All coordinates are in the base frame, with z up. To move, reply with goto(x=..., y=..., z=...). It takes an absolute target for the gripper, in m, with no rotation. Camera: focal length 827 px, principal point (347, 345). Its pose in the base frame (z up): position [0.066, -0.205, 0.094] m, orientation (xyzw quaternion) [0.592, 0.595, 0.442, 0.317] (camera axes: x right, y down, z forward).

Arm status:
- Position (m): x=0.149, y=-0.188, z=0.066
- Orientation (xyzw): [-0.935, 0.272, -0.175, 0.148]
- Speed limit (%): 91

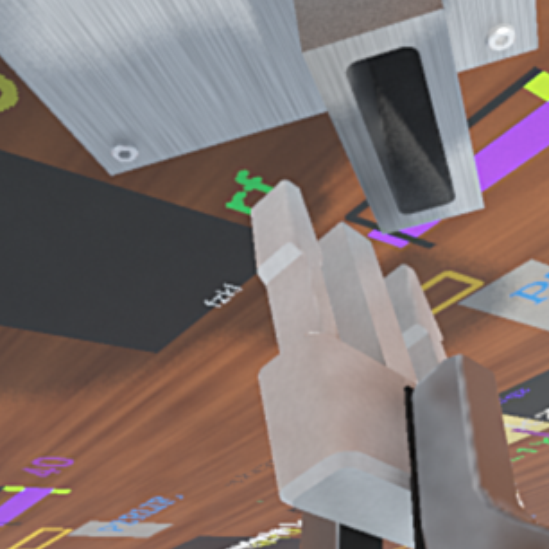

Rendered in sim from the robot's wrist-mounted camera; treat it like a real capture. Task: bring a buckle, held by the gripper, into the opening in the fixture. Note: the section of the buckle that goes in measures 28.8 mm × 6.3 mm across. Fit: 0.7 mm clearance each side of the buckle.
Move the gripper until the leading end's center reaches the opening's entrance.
goto(x=0.133, y=-0.181, z=0.063)

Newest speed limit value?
91%
